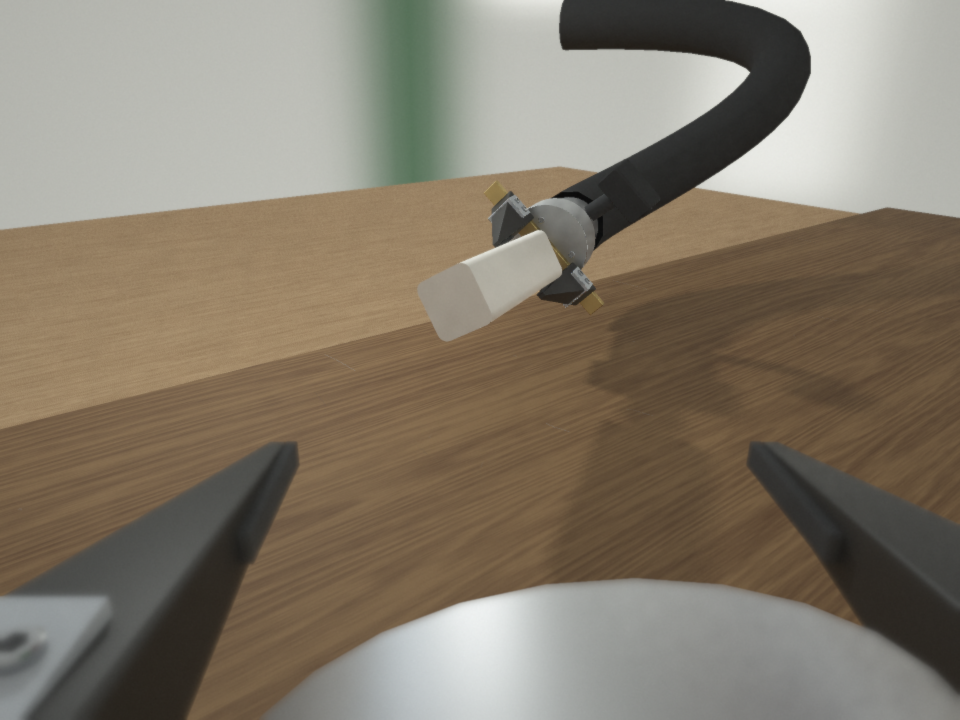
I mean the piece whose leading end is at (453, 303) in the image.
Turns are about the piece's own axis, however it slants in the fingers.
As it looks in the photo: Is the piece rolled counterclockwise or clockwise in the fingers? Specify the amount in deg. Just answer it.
Clockwise, 15.5°

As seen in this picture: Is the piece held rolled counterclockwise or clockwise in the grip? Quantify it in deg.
Clockwise, 15.5°

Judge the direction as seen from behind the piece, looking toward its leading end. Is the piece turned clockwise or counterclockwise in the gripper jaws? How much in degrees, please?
Counterclockwise, 15.5°

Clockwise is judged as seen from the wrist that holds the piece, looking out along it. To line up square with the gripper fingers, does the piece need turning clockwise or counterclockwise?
Clockwise
